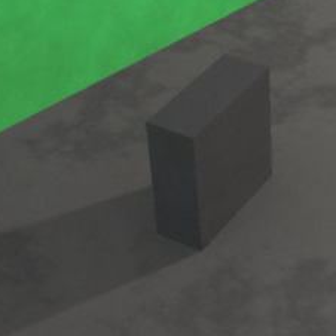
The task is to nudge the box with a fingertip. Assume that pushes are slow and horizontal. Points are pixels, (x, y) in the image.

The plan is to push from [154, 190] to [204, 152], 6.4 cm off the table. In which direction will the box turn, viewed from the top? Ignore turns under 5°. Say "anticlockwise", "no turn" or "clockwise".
anticlockwise
